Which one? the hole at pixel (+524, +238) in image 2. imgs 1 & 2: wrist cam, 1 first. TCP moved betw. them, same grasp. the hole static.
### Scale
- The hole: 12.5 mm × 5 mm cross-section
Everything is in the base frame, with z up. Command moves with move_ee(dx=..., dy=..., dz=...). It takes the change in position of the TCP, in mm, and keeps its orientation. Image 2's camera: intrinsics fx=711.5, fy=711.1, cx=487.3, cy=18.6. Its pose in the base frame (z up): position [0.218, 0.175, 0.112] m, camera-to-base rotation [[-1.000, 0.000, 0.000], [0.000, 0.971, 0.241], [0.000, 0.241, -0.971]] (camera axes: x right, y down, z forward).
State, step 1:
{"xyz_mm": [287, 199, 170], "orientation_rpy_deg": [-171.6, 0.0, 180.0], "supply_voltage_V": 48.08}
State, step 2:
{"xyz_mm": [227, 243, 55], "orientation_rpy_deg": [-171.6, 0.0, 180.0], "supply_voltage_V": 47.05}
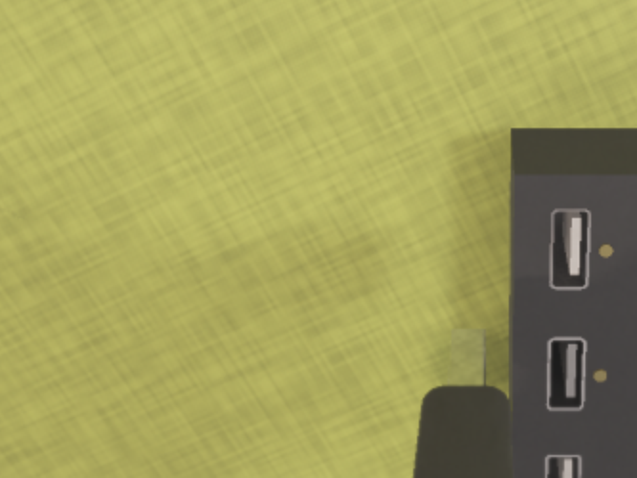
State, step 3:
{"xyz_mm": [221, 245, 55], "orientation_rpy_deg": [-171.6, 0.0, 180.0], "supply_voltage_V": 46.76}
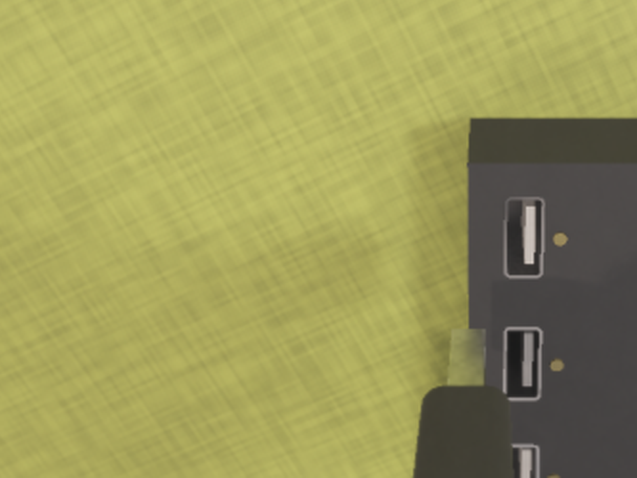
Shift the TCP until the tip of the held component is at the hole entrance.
move_ee(dx=-8, dy=-12, dz=-12)

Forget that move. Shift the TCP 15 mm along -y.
move_ee(dx=0, dy=-15, dz=0)
